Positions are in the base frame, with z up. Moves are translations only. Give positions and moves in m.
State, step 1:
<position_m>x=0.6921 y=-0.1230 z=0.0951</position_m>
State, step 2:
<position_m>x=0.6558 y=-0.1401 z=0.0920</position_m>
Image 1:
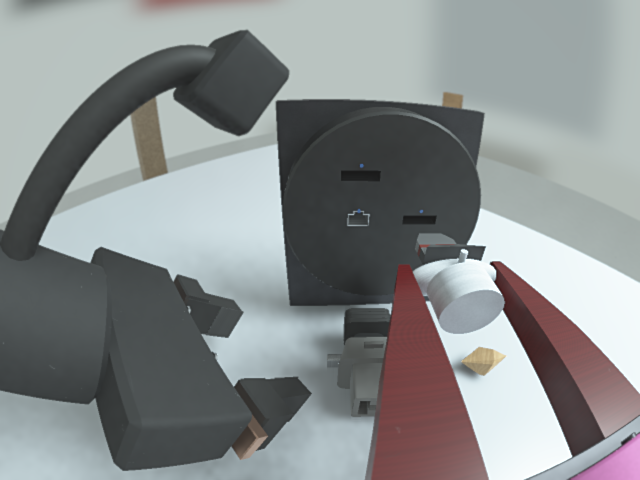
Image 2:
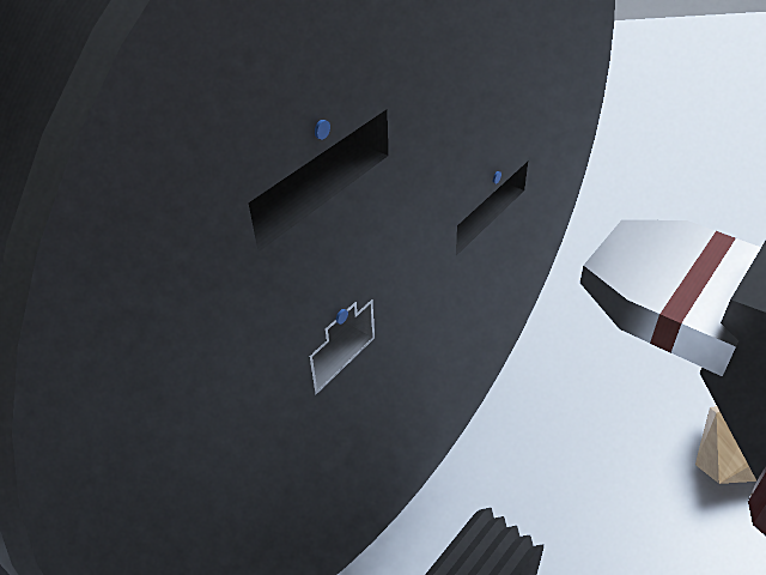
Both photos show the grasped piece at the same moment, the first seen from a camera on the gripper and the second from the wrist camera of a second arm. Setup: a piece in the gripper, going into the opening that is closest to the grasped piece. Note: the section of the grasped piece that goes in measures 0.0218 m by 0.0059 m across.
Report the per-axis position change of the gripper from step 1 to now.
x=-0.0363 y=-0.0171 z=-0.0031
